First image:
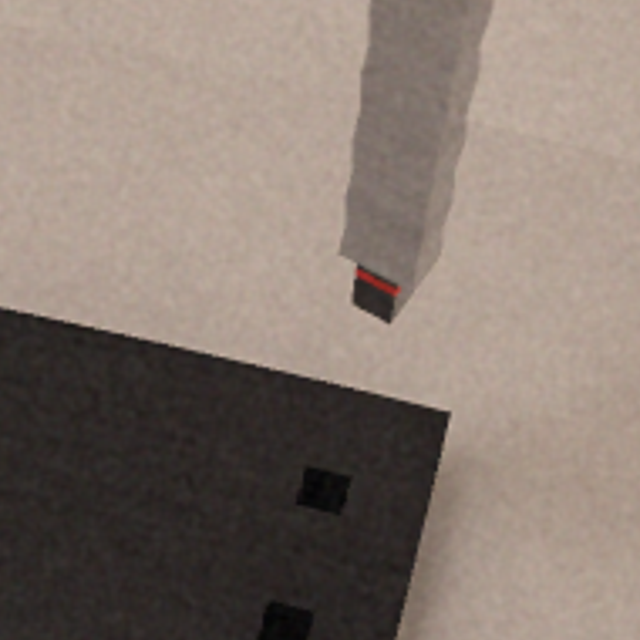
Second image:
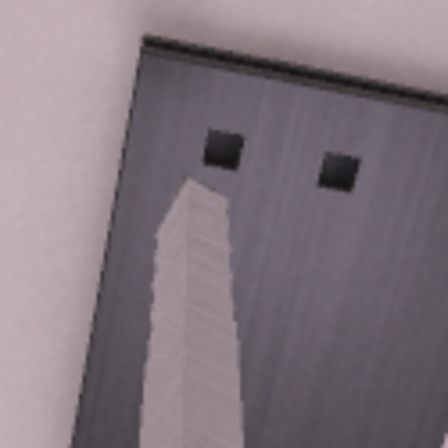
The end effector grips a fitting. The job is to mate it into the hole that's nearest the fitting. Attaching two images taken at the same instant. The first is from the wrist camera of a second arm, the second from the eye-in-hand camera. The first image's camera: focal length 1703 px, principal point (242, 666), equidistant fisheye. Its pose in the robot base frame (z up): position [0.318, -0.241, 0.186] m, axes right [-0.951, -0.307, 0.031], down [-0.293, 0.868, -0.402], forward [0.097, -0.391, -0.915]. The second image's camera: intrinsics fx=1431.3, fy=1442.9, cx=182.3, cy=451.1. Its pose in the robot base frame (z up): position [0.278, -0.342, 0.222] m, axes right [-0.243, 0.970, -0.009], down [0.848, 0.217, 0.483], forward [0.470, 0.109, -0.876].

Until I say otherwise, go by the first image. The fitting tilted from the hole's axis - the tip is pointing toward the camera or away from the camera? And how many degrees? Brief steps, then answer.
If it were straight, the fitting would be seen about 37° from end-on
It's seen about 37° from end-on
Its tail end leans 37 - 37 = 0°
Answer: 0°

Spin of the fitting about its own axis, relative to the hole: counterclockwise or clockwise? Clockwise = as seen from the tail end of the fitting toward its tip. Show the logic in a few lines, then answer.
Across its tip, its midline runs from (362, 289) to (401, 310)
Matched to the hole, that would run from (359, 294) to (404, 305)
So it's rolled about 18° clockwise
Answer: Clockwise

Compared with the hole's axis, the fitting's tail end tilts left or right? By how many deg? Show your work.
Tip at (382, 300)
30 mm back along its center line: (422, 60)
If it were straight, that would be at (422, 60)
The difference has a component of 0.0 px left
At about 13.85 px/mm, that's 0.0 / 13.85 = 0.0 mm
Its tail end leans asin(0.0 / 30) = 0° that way
Answer: 0°

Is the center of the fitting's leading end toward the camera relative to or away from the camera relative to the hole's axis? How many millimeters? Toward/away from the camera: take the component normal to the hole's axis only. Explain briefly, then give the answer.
The first image: tip at (382, 300), hole at (323, 489)
The second image: tip at (192, 196), hole at (223, 150)
Let g be the gap along the axis, d the offset away from the first image's camera, and s the offset to the right in the first image
s ≈ 2.5 mm
In the first image it looks 17.1 mm out along the axis: 0.5 g + 0.87 d - 0.01 s = 17.1
In the second image it looks -3.8 mm across the axis (right is positive): -0.99 d + 0.16 s = -3.8
Solving: g = 26.9 mm, d = 4.2 mm
Answer: 4.2 mm away

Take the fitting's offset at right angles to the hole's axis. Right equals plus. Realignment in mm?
-2.5 mm

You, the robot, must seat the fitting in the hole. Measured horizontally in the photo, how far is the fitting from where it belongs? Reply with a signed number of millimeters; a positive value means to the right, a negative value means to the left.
+2.5 mm
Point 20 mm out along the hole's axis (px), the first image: (340, 378)
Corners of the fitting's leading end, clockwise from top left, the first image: (373, 274), (412, 295), (390, 325), (350, 304)
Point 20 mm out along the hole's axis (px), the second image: (226, 201)
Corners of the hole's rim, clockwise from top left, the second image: (209, 130), (243, 136), (236, 170), (203, 163)
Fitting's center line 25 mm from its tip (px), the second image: (191, 281)
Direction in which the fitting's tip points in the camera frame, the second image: [0.01, -0.48, 0.88]
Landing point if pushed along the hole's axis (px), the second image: (192, 127)
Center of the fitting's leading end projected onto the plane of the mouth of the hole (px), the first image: (354, 457)

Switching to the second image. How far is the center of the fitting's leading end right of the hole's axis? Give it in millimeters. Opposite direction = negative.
-3.9

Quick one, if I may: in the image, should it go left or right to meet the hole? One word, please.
right
